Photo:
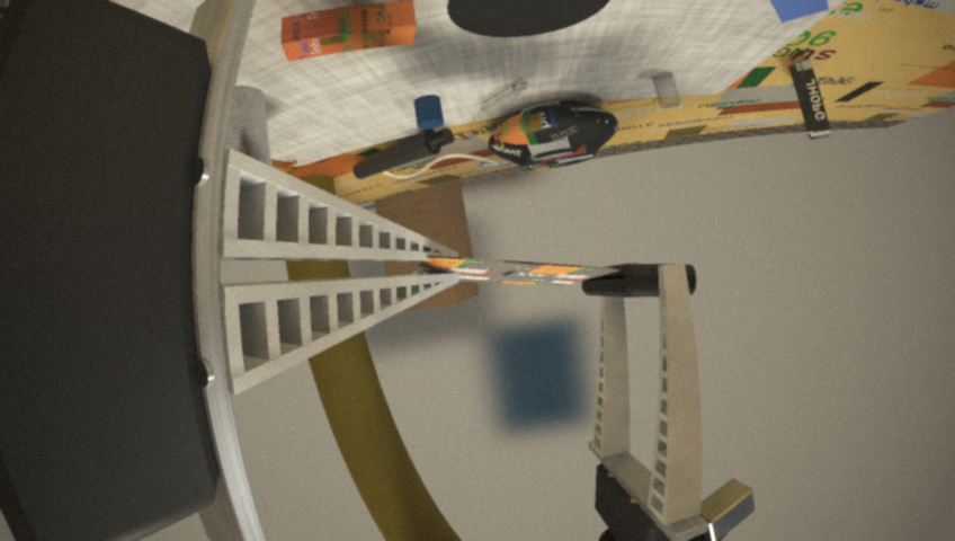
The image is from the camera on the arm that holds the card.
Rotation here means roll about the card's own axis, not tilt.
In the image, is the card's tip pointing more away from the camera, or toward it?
away
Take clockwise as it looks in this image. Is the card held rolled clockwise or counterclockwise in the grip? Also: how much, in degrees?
9.5° counterclockwise
